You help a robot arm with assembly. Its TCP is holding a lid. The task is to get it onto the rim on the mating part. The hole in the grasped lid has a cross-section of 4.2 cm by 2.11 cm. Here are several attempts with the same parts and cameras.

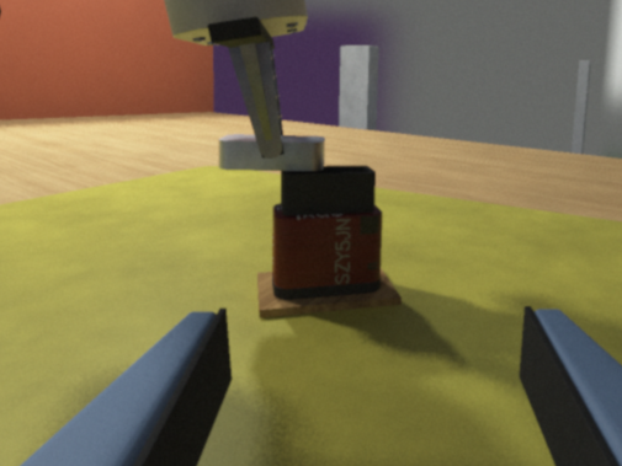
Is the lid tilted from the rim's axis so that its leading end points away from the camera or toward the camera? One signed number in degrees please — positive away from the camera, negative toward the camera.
0
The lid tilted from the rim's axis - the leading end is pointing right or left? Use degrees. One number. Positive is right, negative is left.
0
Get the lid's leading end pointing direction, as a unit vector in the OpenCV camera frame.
[-0.03, 0.99, 0.14]

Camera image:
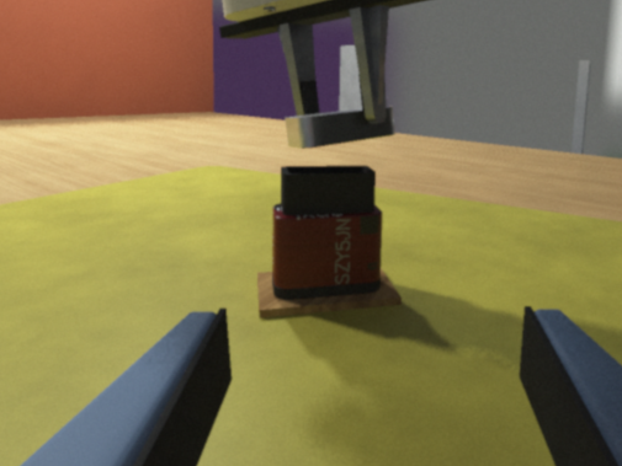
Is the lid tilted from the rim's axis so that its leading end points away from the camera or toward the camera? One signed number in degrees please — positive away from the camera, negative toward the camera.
-2
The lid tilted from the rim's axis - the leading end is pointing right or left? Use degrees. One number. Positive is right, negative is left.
7
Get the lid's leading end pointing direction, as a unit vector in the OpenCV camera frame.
[0.10, 0.99, 0.11]
